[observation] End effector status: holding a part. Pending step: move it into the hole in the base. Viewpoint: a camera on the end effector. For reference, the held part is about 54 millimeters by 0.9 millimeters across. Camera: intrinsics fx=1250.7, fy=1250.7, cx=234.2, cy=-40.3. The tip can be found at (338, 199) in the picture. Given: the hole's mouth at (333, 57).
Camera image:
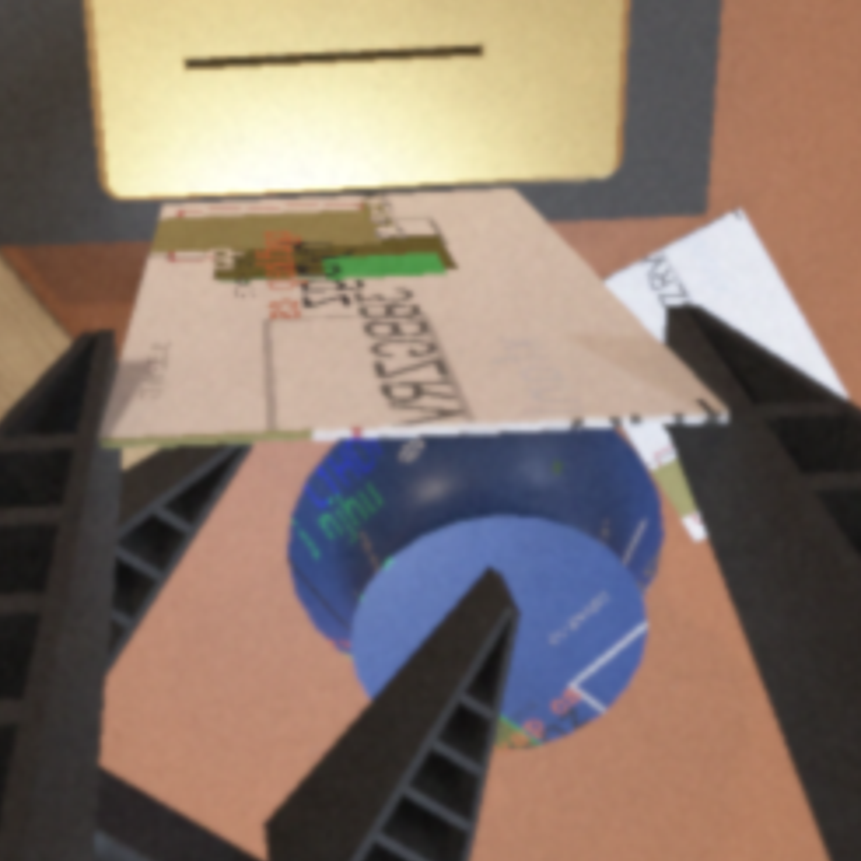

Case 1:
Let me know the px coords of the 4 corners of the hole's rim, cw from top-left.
(186, 59), (481, 45), (481, 55), (186, 69)

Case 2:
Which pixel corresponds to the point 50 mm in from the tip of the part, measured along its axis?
(371, 300)

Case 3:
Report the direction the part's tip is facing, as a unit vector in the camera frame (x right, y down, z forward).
[0.01, -0.04, 1.00]

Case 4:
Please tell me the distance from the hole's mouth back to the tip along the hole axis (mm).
41.7 mm

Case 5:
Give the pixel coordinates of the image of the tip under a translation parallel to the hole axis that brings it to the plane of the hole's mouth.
(319, 92)

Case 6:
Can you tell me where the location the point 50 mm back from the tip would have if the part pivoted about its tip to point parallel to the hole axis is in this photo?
(374, 405)

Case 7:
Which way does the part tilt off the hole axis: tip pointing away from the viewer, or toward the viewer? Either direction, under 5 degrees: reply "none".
away

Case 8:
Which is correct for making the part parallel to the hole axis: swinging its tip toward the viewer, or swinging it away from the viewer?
toward

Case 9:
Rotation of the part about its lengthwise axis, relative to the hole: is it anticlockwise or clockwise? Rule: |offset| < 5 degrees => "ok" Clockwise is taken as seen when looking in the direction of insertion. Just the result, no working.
ok

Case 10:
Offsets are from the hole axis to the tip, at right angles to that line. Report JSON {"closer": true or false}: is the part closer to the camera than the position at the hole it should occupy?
{"closer": false}

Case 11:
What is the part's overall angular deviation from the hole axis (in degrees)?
15 degrees
